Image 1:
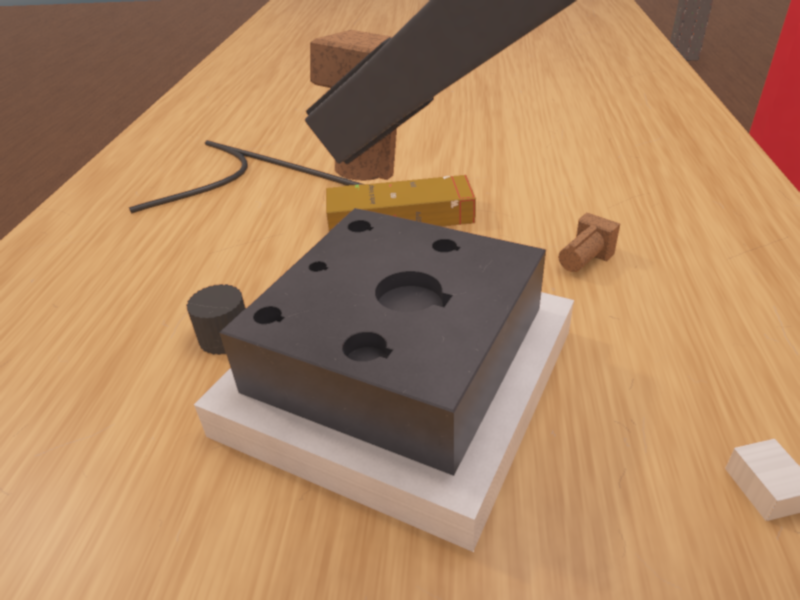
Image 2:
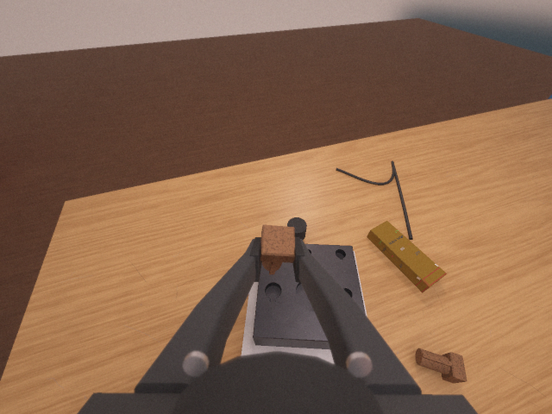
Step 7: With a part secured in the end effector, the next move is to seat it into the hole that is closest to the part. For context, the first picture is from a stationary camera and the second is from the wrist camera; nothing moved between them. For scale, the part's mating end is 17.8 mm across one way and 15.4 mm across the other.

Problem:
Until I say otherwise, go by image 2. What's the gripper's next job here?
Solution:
Swing the part's back end 7.8° left and 5.1° to the far side, pivoting on its bottom. Twist it 2.6° clockwise, as seen from its back end. Shift the part 5.8 mm to the far side. Then guide it straight in.
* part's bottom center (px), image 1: (360, 171)
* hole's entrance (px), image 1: (364, 345)
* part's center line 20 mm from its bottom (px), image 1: (363, 104)
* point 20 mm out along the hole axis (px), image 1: (359, 304)
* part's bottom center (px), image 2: (271, 261)
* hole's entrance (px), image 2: (273, 290)
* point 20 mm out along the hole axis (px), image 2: (272, 282)
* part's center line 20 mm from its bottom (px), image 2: (275, 250)
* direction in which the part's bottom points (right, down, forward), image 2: [-0.14, 0.59, 0.80]
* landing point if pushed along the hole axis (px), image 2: (273, 296)
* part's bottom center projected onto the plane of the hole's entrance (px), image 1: (378, 349)

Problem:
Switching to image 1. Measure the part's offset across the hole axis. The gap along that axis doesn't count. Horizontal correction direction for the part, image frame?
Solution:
left

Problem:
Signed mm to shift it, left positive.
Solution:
4.9 mm
